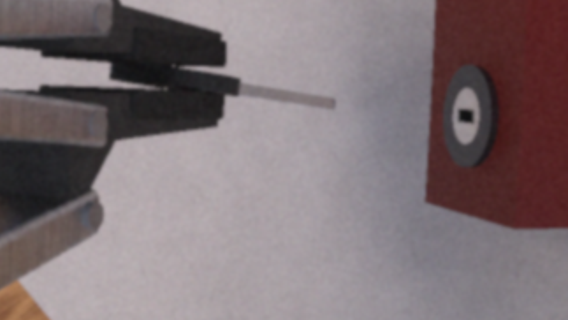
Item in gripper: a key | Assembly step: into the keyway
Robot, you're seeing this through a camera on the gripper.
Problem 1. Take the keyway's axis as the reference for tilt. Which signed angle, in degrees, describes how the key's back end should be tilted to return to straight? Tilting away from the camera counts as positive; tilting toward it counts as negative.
+17°

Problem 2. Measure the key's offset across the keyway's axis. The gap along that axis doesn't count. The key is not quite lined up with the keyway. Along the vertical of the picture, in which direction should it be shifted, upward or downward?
Downward

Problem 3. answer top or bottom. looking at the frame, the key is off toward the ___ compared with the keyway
top

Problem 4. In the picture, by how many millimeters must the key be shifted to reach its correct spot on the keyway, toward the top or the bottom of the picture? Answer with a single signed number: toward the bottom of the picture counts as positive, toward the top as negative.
+1.4 mm

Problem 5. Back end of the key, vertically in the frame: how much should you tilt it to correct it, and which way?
5°, down
